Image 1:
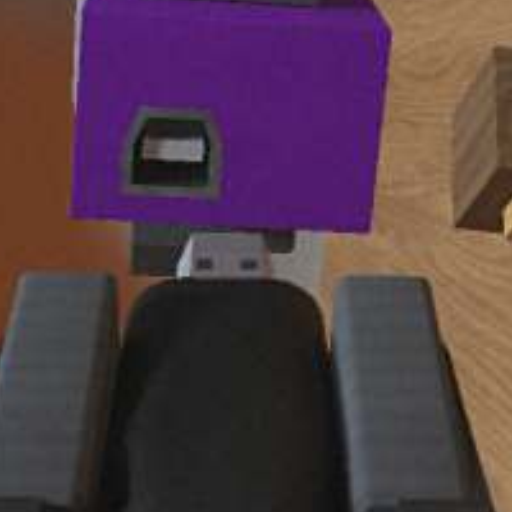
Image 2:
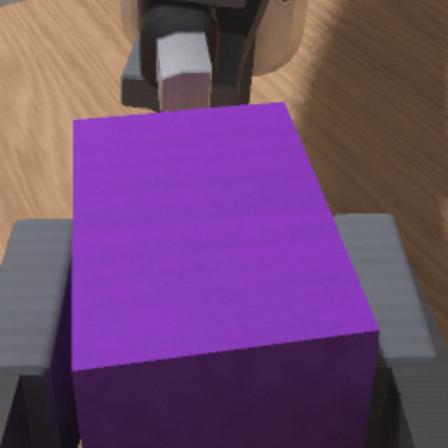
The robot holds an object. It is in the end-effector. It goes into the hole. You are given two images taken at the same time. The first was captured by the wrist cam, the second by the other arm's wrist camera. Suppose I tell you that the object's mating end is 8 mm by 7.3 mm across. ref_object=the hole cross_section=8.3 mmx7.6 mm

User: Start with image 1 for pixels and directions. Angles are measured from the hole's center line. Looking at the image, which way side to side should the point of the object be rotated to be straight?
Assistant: Left
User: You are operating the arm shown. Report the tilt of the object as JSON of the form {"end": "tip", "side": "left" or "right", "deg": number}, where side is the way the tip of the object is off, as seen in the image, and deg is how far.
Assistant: {"end": "tip", "side": "right", "deg": 2}
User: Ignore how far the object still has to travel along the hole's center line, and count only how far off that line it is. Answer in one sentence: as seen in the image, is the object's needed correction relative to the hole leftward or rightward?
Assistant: Its needed correction is leftward.
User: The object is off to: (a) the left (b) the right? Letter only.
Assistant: b
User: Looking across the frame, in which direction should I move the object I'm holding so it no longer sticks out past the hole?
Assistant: To the left.
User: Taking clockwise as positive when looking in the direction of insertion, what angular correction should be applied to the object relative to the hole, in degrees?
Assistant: 3°
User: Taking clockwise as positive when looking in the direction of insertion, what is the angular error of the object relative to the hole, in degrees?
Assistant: -3°
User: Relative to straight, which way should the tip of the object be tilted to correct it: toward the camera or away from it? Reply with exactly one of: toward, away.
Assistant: away
